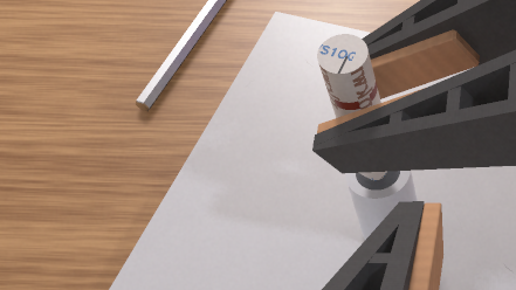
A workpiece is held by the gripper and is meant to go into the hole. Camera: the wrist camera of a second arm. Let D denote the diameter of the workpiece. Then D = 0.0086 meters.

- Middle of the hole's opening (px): [378, 171]
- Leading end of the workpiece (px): [375, 171]
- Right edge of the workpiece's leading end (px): [386, 168]
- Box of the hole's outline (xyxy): [355, 153, 400, 190]
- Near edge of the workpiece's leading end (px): [378, 180]
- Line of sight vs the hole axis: 37°
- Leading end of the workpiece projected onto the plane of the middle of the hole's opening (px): [376, 175]

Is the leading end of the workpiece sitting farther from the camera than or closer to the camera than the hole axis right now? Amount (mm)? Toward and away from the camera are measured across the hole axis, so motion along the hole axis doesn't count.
Closer, 1 mm

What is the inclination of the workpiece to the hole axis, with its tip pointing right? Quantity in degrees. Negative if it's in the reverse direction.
1

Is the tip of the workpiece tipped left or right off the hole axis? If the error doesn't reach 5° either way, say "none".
none

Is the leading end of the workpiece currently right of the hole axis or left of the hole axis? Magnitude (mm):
0 mm

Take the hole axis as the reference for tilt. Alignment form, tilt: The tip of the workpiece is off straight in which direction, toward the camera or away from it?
The tip is off straight by 2° away from the camera.

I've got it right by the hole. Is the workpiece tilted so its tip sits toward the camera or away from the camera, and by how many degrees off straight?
Tip away from the camera, 2°
